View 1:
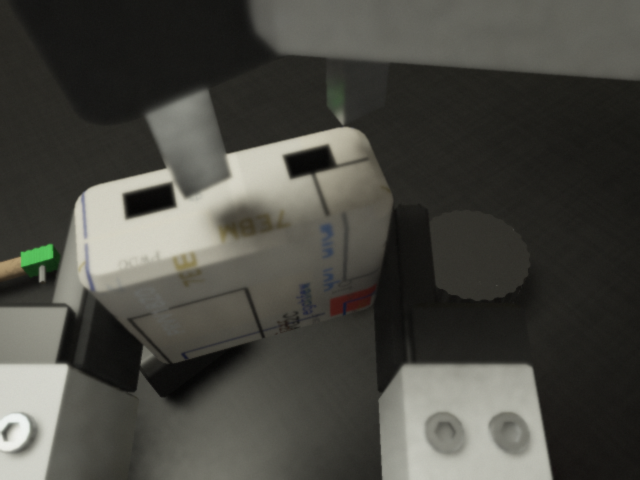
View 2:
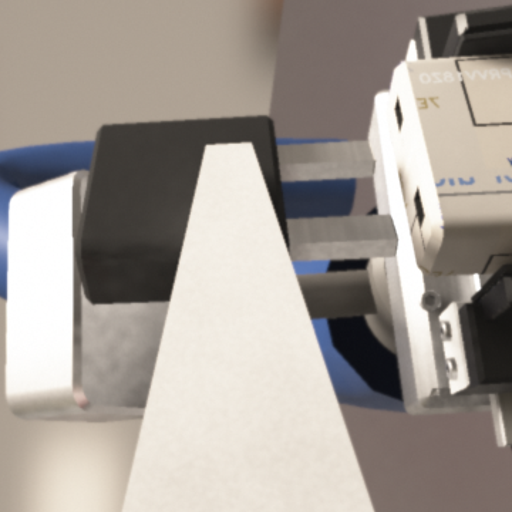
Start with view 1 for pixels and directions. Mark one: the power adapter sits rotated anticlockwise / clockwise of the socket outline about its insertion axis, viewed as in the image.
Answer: anticlockwise

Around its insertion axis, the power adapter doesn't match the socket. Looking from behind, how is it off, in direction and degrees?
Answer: Counter-clockwise by 15°

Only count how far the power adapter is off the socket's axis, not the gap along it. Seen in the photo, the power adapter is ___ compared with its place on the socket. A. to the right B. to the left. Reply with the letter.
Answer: A

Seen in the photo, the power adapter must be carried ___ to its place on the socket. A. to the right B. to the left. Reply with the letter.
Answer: B

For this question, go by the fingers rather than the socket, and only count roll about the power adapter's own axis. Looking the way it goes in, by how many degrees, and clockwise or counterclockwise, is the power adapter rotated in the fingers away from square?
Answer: It's rotated 15° counterclockwise away from square.

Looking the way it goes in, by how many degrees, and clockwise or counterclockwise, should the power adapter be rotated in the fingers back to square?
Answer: It should be rotated 15° clockwise back to square.
